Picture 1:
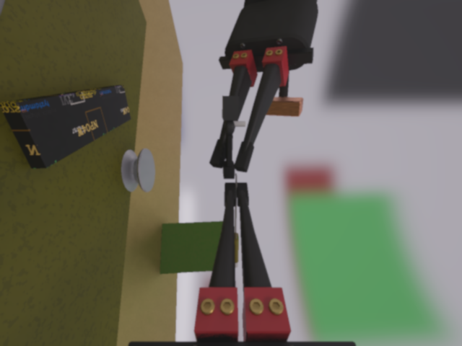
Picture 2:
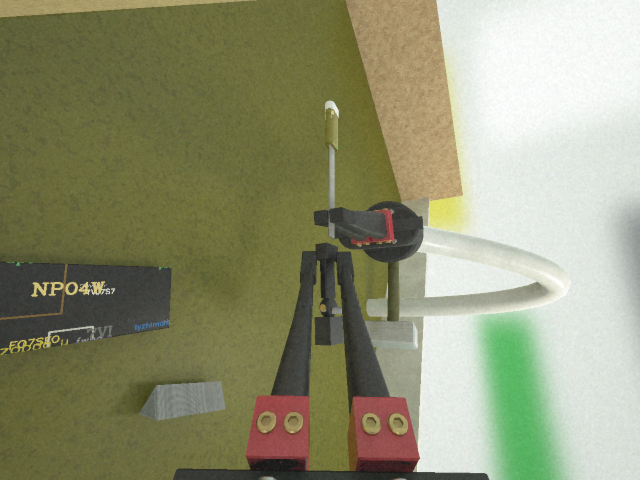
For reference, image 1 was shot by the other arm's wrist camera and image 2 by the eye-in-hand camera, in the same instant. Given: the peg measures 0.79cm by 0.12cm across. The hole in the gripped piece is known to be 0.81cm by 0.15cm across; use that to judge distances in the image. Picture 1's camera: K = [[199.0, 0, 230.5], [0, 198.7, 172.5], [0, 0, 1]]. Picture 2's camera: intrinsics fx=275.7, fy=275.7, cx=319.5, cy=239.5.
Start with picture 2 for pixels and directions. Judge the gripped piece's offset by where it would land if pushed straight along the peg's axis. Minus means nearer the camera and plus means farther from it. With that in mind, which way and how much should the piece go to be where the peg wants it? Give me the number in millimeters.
-9 mm
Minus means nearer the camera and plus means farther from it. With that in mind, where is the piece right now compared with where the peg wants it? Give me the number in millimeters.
+9 mm
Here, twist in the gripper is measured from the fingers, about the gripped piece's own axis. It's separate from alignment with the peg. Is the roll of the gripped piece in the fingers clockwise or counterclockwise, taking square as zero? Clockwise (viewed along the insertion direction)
Counterclockwise
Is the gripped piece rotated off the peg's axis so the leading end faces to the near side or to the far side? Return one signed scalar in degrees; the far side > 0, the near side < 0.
-1
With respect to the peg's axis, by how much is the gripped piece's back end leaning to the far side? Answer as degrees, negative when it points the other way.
1
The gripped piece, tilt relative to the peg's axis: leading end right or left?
Left
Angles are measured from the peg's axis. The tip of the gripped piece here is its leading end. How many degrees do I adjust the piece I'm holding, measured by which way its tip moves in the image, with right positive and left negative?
2°
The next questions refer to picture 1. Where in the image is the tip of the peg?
(236, 175)
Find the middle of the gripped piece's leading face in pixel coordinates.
(228, 175)
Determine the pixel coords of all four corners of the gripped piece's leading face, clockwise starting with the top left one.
(222, 171), (232, 171), (234, 179), (223, 179)
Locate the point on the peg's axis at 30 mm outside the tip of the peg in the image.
(236, 139)
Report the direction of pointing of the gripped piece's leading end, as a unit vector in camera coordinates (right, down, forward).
[-0.03, 0.93, 0.38]
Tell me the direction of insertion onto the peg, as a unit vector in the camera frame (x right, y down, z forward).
[0.00, 0.94, 0.35]
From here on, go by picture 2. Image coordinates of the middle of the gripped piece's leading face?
(326, 245)
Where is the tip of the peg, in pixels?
(331, 237)
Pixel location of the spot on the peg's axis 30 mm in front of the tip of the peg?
(331, 287)
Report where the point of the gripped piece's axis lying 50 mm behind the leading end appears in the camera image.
(329, 327)
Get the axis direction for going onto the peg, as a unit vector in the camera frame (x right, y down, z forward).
[0.01, -0.97, 0.26]
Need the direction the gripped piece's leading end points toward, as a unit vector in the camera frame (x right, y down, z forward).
[-0.02, -0.97, 0.25]
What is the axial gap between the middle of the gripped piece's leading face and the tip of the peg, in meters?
0.003 m
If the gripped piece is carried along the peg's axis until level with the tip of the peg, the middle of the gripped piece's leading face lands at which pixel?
(326, 241)
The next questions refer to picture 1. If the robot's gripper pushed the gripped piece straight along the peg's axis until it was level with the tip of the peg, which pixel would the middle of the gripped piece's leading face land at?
(228, 178)
